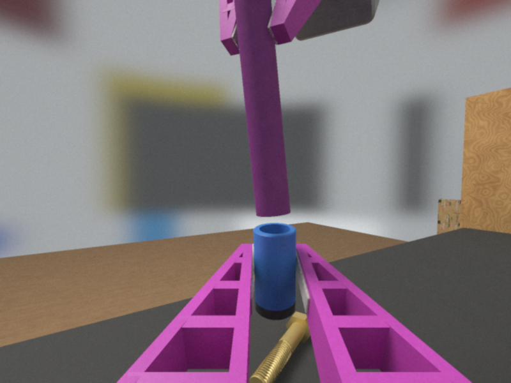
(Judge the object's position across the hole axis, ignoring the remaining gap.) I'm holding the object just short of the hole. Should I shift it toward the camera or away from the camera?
I should shift it away from the camera.

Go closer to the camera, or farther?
Farther.

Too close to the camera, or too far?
Too close.

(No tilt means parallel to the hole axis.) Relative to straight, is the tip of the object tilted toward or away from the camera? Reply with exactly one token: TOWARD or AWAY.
TOWARD

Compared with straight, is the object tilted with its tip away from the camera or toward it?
It's tilted with its tip toward the camera.

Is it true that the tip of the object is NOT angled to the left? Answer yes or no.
yes
